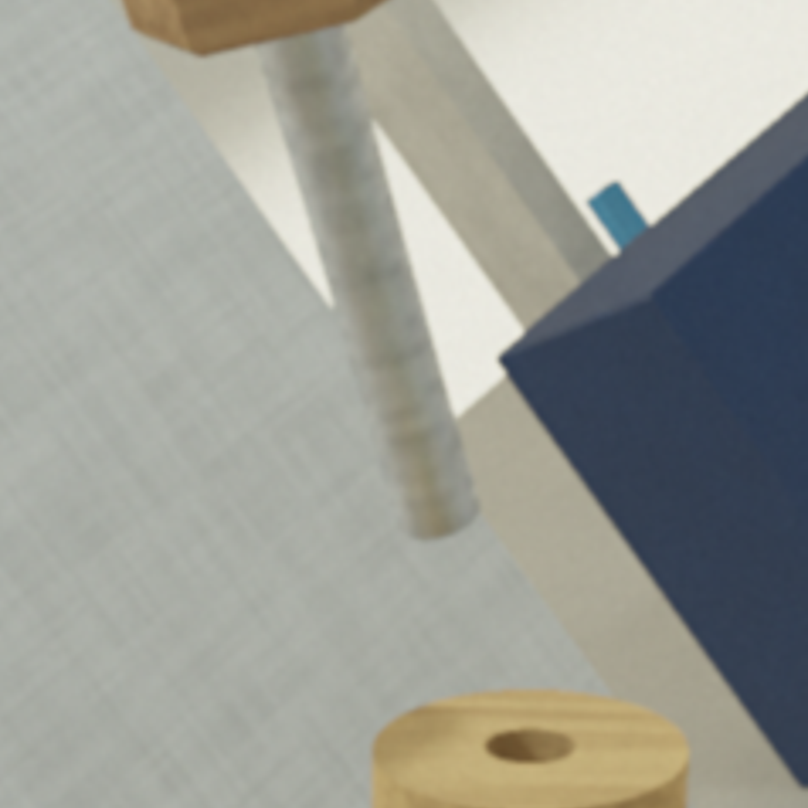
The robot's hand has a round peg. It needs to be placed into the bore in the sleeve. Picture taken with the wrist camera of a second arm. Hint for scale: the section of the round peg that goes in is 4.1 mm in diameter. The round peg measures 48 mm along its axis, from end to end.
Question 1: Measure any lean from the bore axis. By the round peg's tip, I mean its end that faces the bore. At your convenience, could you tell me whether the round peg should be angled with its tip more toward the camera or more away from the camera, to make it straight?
Toward

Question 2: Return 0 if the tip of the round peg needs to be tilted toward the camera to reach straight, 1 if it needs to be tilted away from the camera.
0

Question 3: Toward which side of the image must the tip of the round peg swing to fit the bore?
Left

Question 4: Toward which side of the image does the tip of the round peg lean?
Right

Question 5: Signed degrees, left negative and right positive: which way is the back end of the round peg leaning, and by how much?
-14°

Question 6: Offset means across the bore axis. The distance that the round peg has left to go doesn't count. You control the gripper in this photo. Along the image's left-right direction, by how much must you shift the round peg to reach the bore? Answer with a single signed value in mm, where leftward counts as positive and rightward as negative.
-4.2 mm

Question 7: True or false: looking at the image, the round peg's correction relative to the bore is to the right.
True

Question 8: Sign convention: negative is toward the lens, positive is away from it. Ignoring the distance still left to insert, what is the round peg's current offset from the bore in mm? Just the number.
6.0

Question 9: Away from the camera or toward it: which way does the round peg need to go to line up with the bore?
toward

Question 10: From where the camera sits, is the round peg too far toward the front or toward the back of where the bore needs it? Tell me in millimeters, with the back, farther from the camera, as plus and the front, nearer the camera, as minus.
+6.0 mm
